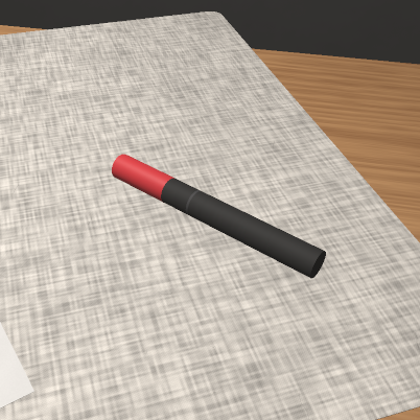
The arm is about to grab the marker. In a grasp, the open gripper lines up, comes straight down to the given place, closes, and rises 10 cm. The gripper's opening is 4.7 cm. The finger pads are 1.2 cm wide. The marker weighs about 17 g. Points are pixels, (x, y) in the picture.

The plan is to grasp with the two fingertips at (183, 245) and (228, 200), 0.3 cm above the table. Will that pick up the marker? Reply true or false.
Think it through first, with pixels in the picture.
Way in: clear.
The fingers overlap it by 1.3 cm from their tips.
Width at the pads: 1.5 cm
Once gripped, the pads press on it head-on.
Weight: about 17 g
Center of mass: (209, 210), 0.1 cm horizontally from the middle of where it's gripped
The pads can hold that.
Answer: true
